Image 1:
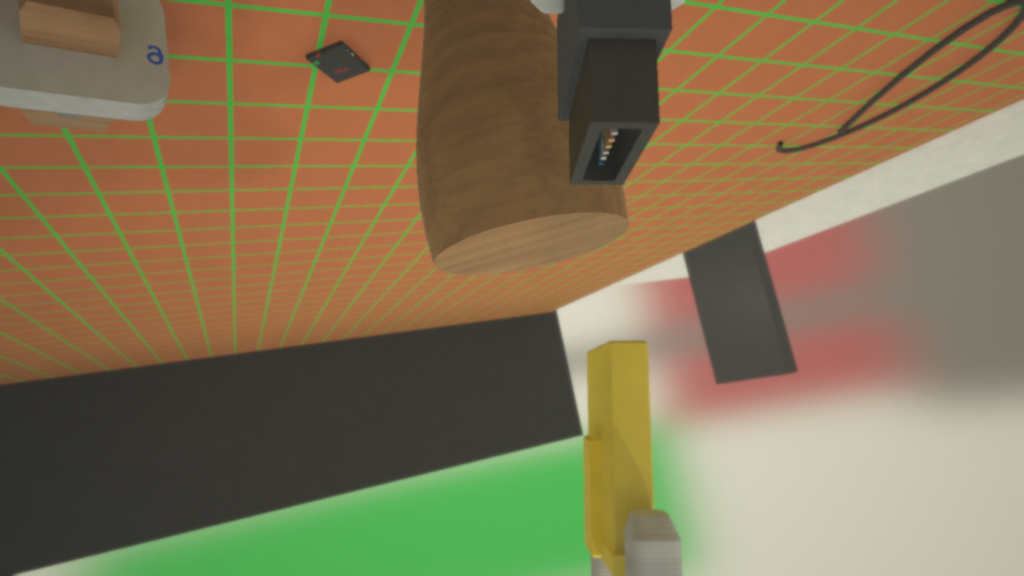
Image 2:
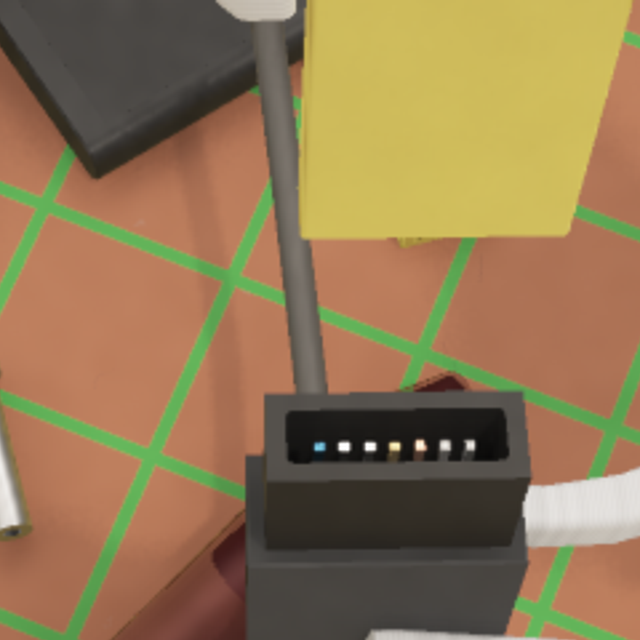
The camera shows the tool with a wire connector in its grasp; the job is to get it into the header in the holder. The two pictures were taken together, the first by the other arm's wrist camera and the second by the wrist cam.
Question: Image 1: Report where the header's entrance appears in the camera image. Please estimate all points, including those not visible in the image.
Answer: (609, 157)
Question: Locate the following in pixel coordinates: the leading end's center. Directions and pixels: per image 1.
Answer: (613, 346)
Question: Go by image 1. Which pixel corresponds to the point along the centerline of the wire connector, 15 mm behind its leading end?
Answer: (617, 470)
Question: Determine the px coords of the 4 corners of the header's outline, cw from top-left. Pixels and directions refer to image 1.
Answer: (601, 128), (643, 128), (614, 181), (581, 180)
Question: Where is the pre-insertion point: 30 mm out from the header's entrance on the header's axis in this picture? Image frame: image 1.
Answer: (615, 386)
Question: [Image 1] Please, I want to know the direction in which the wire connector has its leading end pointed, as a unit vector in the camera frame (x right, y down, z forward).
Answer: [0.00, -0.98, 0.18]
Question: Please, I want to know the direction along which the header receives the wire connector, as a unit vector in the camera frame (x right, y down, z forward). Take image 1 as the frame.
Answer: [0.00, -0.98, 0.18]
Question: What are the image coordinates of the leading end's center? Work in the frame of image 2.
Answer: (432, 212)
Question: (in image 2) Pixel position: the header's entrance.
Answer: (396, 435)
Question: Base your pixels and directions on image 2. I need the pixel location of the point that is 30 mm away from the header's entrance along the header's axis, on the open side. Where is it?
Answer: (441, 155)
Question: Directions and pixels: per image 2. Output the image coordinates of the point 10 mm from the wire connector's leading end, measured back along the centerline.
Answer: (451, 91)
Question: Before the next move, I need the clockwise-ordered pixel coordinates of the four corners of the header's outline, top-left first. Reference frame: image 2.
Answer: (285, 410), (505, 407), (509, 460), (286, 463)
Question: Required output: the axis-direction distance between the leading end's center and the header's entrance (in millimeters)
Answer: 25 mm
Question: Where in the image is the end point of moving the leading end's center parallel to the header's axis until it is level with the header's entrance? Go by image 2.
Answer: (396, 435)
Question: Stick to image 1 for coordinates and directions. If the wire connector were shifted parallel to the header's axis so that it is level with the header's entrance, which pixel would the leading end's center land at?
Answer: (609, 157)
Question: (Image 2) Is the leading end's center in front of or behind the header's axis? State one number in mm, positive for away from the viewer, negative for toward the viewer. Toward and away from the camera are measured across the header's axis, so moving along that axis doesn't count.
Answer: 0
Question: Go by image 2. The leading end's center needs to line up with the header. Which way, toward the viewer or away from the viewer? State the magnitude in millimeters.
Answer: 0 mm
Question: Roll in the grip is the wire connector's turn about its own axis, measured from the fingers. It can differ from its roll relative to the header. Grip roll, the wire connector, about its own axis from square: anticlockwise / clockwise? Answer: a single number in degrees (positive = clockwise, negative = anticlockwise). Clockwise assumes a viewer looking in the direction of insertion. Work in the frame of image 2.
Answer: 0
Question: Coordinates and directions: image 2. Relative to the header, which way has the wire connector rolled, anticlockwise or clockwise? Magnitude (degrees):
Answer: 0°
